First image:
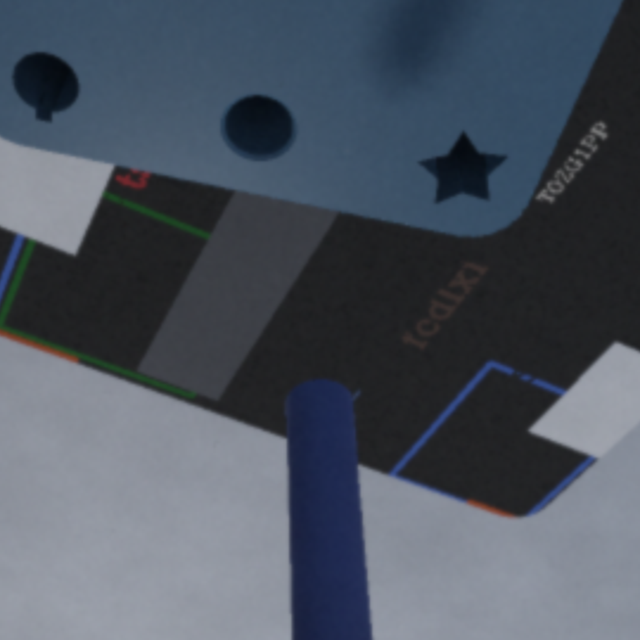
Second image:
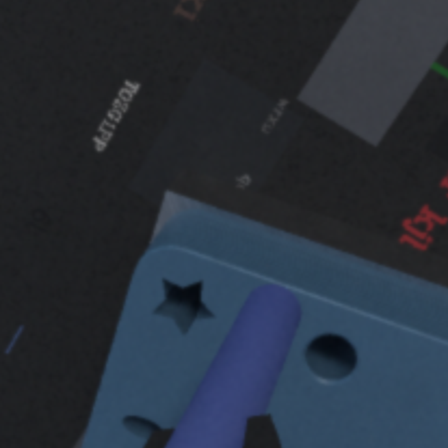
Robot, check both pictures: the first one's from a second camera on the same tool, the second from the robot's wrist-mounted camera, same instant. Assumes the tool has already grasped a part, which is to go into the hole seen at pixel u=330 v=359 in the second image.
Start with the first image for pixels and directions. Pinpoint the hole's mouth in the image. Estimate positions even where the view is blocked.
(258, 128)

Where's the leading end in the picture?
(319, 397)

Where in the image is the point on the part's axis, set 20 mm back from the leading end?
(323, 483)

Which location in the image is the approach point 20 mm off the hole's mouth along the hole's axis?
(251, 187)

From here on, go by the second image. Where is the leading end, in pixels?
(273, 309)

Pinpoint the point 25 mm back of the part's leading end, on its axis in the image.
(251, 357)

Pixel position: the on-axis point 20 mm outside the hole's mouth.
(326, 396)

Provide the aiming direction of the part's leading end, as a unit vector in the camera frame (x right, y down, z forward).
[0.29, -0.21, 0.93]

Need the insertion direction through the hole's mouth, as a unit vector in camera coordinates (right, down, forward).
[0.23, -0.25, 0.94]

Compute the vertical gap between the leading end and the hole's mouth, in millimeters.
42.2 mm

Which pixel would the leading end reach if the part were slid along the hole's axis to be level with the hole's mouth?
(291, 242)

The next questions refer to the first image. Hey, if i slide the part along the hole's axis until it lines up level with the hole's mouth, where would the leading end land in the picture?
(323, 256)

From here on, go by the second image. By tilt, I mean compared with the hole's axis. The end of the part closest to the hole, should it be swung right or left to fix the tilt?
It should be swung left.

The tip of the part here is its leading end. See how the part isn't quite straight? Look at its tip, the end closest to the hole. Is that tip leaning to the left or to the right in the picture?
Right

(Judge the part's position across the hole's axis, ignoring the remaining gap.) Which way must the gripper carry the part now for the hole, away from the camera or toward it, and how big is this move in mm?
Away from the camera, 30.2 mm.

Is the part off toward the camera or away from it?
toward

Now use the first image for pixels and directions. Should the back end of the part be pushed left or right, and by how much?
Left, 4°

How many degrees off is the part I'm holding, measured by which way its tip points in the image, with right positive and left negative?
-4°
